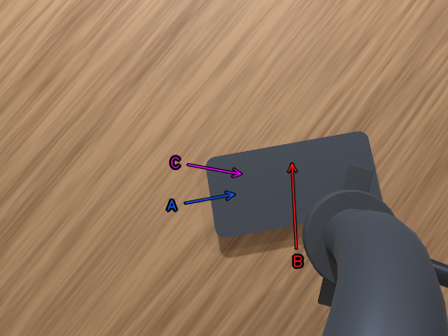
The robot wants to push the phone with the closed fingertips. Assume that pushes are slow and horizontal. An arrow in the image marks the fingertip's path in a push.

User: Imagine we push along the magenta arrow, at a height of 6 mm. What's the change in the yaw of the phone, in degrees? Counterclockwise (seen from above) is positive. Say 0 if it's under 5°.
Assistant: 0
